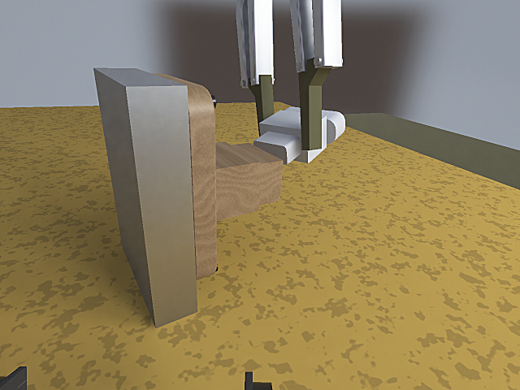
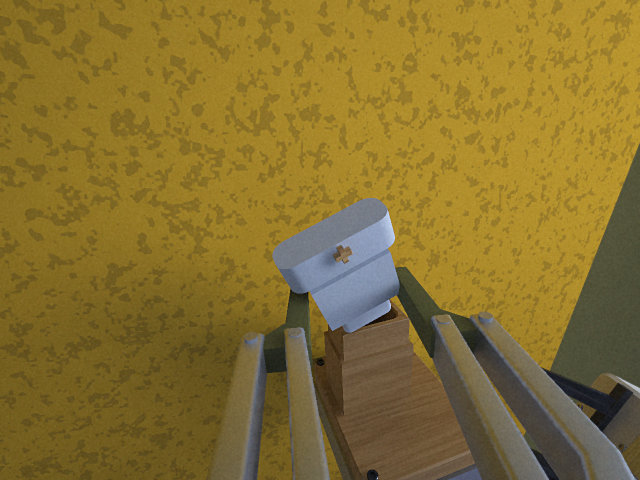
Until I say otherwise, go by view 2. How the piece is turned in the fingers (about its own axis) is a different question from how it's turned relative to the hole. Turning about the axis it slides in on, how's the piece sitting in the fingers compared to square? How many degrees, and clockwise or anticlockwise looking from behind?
16 degrees anticlockwise

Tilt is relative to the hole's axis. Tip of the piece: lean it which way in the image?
Left

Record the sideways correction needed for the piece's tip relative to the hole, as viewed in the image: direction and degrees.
Left, 14°

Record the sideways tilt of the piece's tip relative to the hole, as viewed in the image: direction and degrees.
Right, 14°

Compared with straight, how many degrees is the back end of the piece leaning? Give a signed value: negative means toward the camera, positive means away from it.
-21°

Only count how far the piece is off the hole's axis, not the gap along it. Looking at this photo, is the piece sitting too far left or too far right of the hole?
It's sitting too far left.

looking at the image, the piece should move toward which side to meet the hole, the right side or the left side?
the right side

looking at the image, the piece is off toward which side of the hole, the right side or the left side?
the left side

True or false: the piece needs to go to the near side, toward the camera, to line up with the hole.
False
